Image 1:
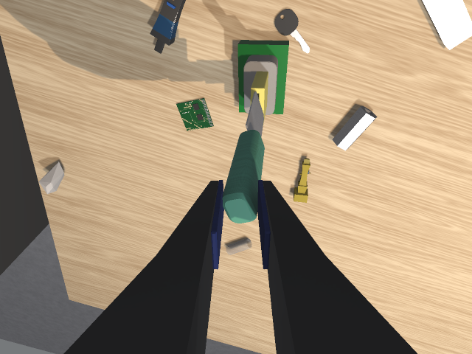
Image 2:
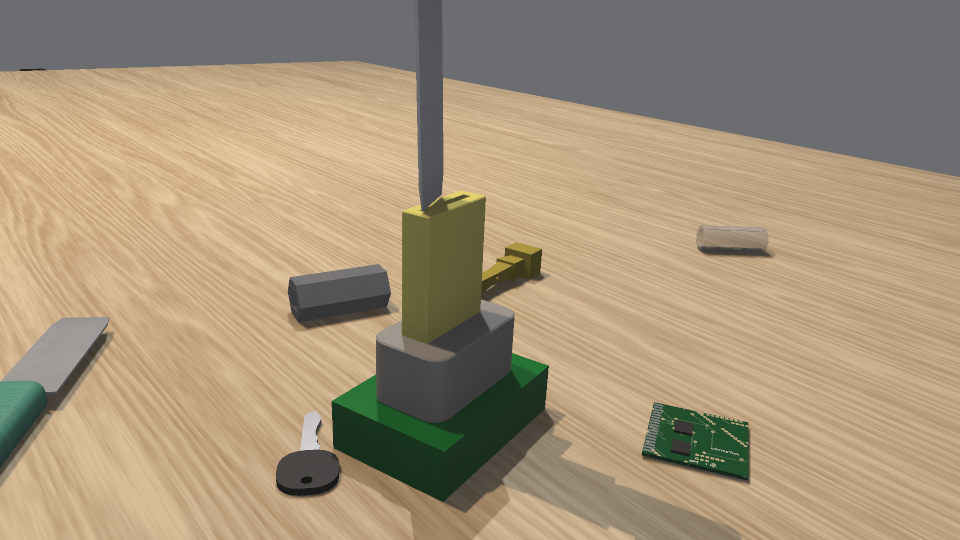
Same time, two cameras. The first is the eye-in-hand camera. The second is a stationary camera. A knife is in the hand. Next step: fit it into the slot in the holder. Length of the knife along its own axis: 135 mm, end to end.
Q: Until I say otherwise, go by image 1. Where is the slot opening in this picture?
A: (257, 108)
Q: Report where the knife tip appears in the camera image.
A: (259, 103)
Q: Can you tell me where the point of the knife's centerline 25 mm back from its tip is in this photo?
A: (257, 114)
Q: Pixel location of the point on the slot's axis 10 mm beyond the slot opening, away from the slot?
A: (255, 113)
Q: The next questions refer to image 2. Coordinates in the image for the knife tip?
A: (432, 202)
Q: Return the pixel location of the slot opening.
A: (445, 202)
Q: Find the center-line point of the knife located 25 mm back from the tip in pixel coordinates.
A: (430, 129)
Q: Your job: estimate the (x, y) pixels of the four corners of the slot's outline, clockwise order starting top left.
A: (418, 210), (463, 194), (470, 196), (426, 212)
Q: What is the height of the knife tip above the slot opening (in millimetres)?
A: 1
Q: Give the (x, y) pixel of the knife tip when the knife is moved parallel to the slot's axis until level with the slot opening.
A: (432, 204)
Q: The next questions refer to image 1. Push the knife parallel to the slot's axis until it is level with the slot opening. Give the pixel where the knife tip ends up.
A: (259, 102)
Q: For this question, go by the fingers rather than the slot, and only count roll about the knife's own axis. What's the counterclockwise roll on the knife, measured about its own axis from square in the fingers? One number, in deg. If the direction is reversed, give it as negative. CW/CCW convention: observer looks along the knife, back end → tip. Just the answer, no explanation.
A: 19.8
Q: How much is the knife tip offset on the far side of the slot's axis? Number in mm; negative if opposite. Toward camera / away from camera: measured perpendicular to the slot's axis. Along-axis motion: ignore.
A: -5
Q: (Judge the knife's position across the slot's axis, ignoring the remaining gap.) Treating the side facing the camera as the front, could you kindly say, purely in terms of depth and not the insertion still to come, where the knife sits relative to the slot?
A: In front of it
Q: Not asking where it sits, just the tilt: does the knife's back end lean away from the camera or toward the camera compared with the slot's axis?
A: Toward
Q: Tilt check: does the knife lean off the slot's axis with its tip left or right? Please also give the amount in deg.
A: 1.0 deg left
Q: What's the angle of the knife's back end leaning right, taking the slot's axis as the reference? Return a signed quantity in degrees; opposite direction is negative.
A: 1.0
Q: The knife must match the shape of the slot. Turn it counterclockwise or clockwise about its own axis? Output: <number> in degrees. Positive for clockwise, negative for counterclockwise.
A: 19.2
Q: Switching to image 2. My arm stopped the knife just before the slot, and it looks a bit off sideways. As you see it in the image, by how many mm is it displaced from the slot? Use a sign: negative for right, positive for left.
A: +5 mm
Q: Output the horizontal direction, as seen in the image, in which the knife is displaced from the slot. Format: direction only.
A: left
